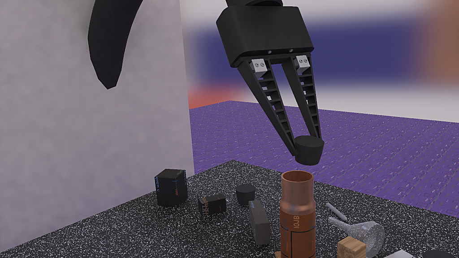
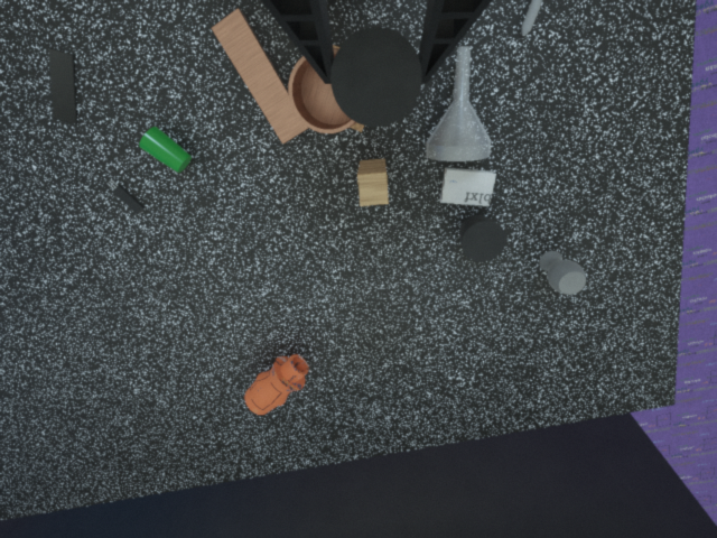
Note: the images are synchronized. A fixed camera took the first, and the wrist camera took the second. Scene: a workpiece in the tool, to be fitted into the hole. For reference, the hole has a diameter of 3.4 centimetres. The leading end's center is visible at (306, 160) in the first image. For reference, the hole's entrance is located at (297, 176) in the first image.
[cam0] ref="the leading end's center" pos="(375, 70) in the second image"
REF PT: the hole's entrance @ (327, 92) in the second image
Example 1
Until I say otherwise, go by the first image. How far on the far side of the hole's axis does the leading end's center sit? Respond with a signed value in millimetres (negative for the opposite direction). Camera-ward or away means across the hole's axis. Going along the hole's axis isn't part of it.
22
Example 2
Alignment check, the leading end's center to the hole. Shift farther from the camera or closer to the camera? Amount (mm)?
Closer, 22 mm
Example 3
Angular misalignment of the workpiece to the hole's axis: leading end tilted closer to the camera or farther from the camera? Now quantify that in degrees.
Farther, 6 deg
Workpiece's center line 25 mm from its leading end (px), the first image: (309, 141)
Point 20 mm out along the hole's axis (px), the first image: (297, 159)
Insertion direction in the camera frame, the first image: [0.05, 0.97, 0.24]
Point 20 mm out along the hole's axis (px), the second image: (322, 93)
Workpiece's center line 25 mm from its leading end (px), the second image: (376, 79)
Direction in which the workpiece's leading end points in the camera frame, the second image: [0.03, -0.56, 0.83]
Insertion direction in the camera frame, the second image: [0.04, -0.43, 0.90]
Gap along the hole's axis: 12 mm
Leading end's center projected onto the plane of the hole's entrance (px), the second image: (375, 71)
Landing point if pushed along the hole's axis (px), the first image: (306, 169)
